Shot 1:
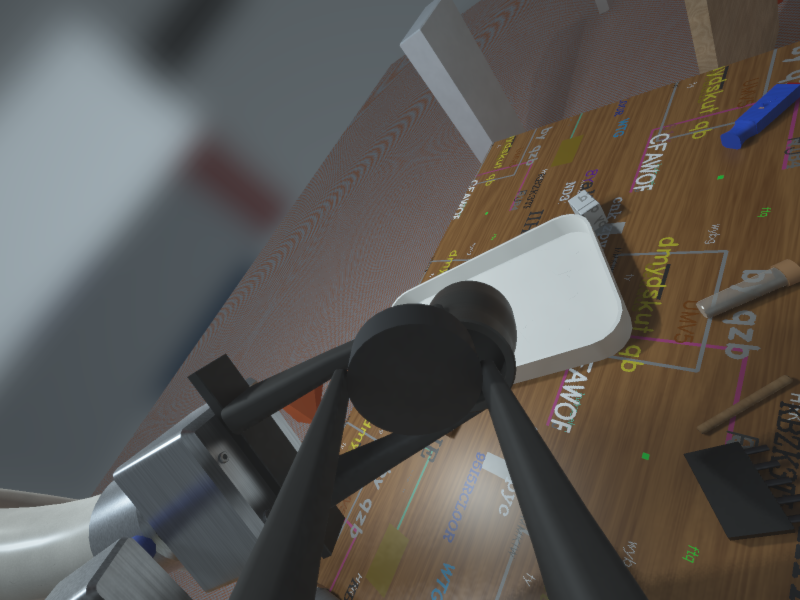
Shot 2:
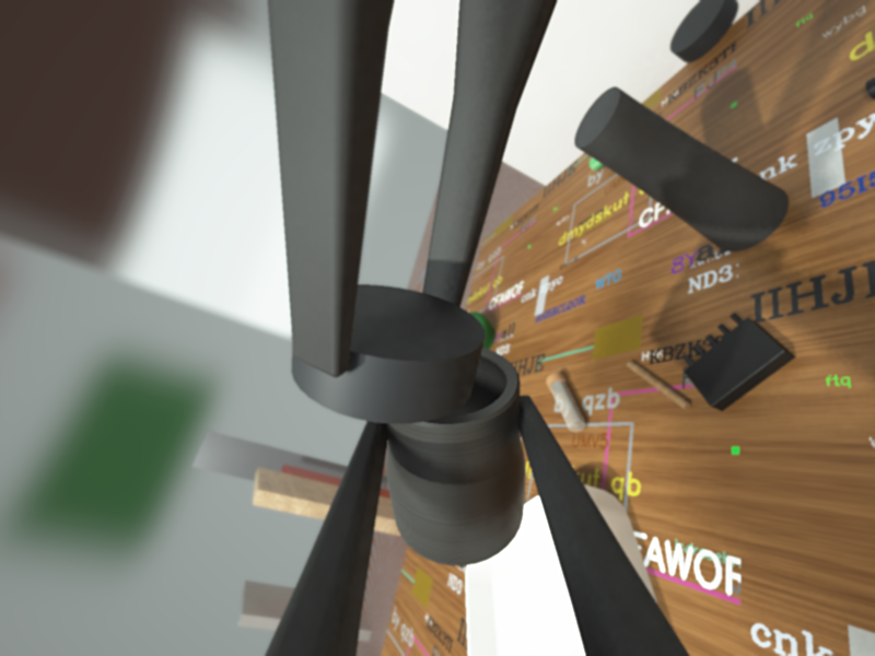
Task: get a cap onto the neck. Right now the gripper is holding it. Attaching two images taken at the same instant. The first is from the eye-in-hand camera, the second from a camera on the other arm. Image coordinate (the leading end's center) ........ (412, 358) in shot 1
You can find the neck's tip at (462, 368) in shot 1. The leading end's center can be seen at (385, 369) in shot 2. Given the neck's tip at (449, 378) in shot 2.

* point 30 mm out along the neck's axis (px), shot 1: (456, 410)
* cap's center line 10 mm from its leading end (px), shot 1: (413, 374)
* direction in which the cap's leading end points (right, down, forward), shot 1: [-0.01, -0.43, 0.90]
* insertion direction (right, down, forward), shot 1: [0.22, -0.28, 0.93]
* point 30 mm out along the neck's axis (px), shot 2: (443, 282)
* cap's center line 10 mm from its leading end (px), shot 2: (390, 334)
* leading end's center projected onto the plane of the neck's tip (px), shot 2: (391, 405)
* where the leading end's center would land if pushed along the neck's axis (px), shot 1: (418, 346)
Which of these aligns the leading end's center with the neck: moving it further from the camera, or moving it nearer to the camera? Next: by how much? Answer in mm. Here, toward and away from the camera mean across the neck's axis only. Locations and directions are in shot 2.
9.2 mm further
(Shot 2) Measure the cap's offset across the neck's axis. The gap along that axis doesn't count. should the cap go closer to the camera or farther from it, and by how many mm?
farther from the camera, 9.2 mm
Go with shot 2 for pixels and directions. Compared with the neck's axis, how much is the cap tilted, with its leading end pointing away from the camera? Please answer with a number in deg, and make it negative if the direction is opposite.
-5
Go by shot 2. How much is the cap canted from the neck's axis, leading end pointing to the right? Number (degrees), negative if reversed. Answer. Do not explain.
-15
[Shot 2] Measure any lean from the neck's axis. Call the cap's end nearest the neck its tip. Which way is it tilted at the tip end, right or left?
left
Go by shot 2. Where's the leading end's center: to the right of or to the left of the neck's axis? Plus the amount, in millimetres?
17.1 mm left
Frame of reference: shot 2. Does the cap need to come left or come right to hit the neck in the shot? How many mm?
Right, 17.1 mm
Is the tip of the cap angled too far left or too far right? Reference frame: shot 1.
Too far left
